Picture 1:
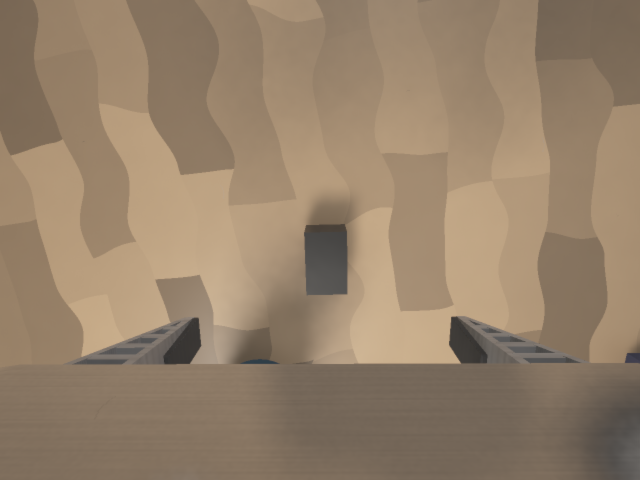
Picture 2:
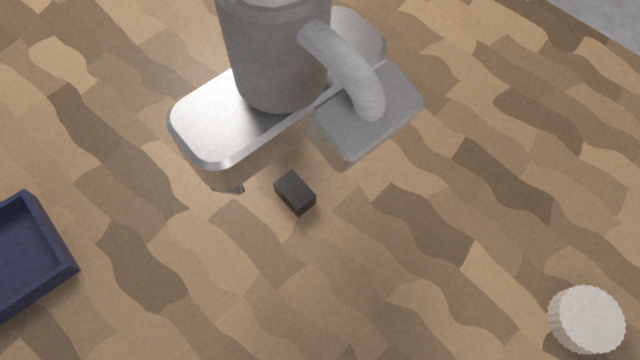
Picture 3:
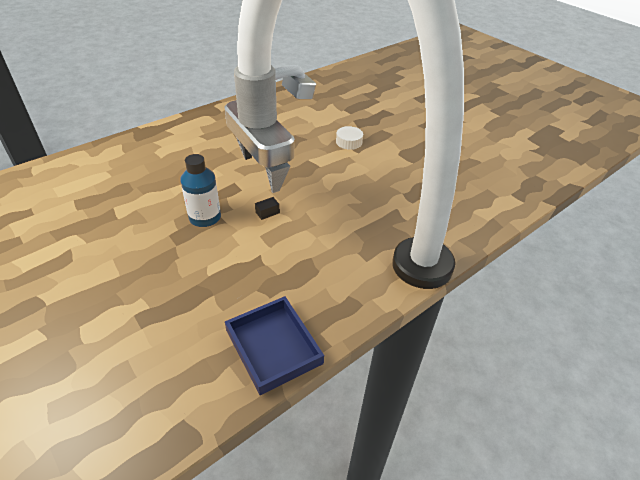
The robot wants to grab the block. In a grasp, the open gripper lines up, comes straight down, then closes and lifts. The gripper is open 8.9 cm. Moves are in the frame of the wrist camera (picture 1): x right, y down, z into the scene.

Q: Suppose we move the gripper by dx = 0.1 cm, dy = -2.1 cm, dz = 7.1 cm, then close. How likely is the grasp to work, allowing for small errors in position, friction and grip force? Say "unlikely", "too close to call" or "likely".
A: likely

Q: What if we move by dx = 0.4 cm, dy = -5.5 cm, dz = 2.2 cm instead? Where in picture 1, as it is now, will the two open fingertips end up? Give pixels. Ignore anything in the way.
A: [227, 188] and [439, 186]

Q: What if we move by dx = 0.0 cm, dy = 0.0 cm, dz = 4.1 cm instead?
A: [229, 309] and [418, 308]

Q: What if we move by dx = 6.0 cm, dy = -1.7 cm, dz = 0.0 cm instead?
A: [367, 283] and [618, 282]

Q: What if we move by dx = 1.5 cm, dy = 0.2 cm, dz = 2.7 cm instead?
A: [254, 319] and [460, 318]
